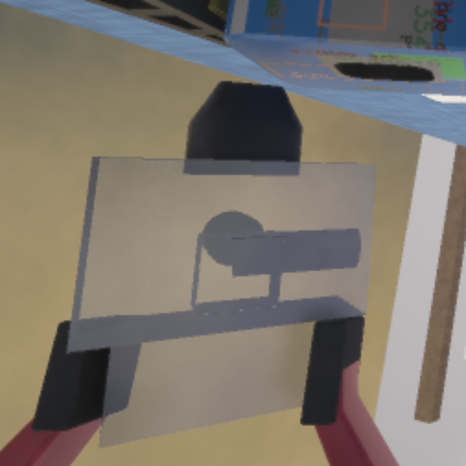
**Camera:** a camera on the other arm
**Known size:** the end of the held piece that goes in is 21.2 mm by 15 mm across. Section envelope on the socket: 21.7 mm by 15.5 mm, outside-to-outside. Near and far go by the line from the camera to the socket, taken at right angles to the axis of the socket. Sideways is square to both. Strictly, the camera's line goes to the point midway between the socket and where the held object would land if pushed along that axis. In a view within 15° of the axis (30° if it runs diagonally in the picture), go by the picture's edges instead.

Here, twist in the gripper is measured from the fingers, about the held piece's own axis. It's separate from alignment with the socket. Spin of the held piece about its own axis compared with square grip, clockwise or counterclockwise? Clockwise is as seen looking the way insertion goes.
Clockwise

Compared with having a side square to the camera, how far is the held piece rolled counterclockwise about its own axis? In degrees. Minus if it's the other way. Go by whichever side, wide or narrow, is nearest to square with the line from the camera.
-7

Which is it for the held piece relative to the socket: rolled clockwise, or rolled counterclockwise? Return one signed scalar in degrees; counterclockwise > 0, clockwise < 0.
-28

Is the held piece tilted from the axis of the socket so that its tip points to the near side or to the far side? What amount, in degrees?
5° to the near side

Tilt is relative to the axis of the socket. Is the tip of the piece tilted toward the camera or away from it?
toward
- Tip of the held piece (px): (251, 85)
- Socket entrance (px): (386, 72)
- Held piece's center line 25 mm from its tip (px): (240, 199)
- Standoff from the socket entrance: 5.2 mm
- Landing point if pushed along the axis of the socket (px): (254, 63)
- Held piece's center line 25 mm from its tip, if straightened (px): (234, 199)
